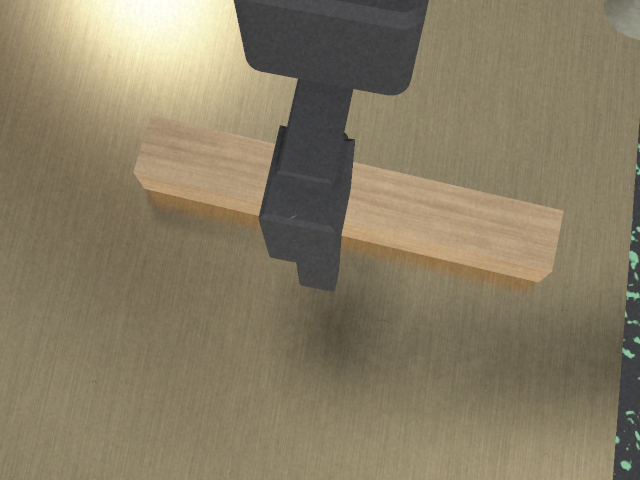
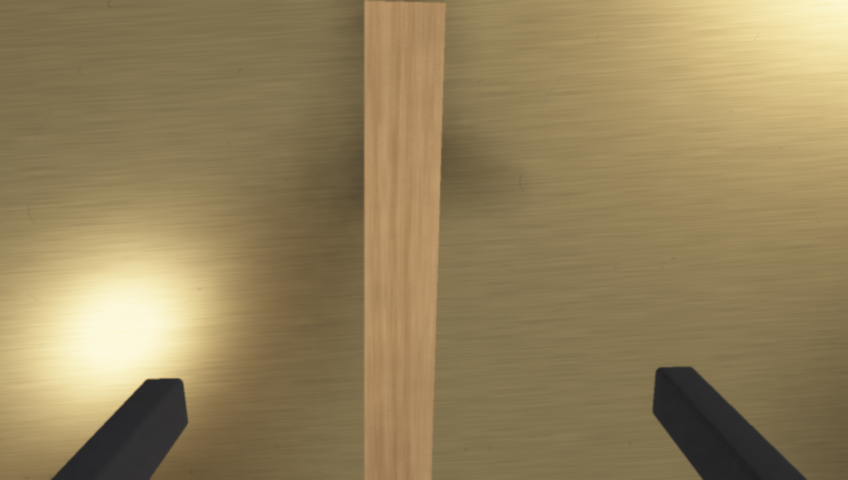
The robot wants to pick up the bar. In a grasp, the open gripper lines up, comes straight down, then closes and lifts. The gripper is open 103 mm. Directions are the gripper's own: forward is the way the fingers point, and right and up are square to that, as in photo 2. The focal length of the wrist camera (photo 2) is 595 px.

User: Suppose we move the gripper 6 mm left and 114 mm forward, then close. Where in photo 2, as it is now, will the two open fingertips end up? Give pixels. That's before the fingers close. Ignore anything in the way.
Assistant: (276, 262) and (528, 257)

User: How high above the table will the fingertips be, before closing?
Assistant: 19 mm

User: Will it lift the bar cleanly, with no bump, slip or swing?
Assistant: Yes.

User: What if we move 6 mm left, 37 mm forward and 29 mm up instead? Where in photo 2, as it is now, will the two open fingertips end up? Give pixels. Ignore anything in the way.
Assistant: (204, 233) and (585, 225)
